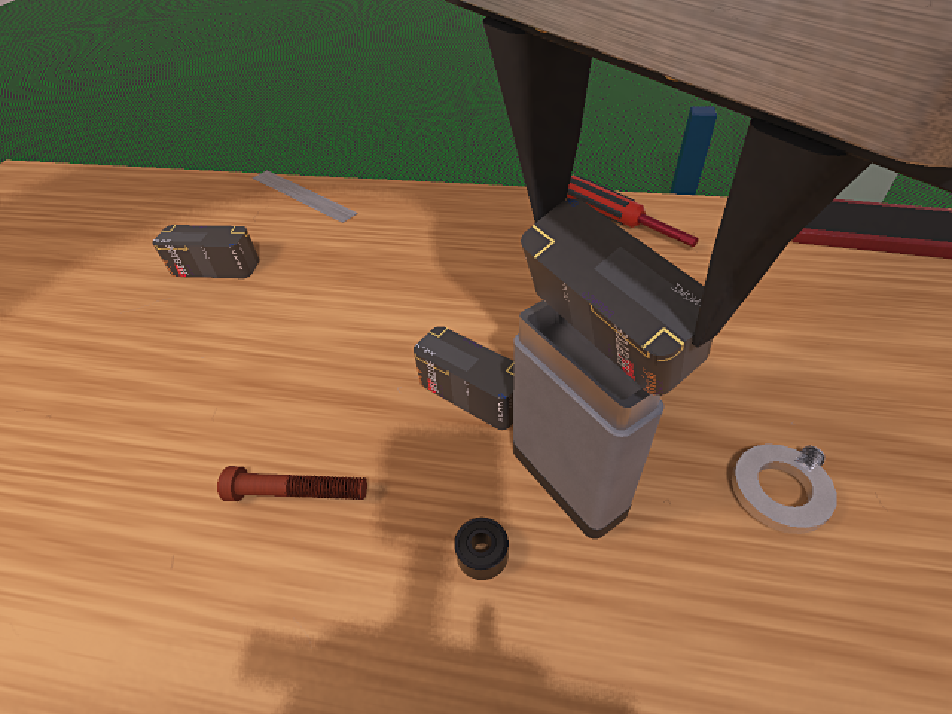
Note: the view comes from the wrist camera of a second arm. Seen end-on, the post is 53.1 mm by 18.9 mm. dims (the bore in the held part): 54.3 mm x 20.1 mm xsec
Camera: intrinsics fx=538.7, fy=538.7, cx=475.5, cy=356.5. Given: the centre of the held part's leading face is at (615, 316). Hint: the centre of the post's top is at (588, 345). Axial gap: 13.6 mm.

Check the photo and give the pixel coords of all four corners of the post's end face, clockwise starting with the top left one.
(516, 314), (557, 292), (669, 381), (626, 410)

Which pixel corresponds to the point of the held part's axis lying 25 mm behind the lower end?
(611, 270)

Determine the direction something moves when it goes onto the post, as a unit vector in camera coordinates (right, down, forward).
[0.05, 0.68, 0.74]

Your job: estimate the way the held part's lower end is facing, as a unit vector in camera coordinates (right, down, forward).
[0.26, 0.45, 0.86]

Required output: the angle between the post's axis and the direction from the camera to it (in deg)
44 degrees

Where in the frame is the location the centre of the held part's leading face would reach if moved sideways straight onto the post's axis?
(592, 315)

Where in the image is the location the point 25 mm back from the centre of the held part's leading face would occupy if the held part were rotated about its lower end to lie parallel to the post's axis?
(628, 251)

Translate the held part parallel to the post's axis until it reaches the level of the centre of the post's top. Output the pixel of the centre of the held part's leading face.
(609, 347)

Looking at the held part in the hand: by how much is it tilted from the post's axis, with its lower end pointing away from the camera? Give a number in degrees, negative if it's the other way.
18

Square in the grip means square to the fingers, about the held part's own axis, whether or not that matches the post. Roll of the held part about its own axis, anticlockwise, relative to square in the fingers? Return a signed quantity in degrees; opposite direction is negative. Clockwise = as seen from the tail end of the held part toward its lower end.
-1

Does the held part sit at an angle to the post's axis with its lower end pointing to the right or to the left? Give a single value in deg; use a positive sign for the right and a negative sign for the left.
8
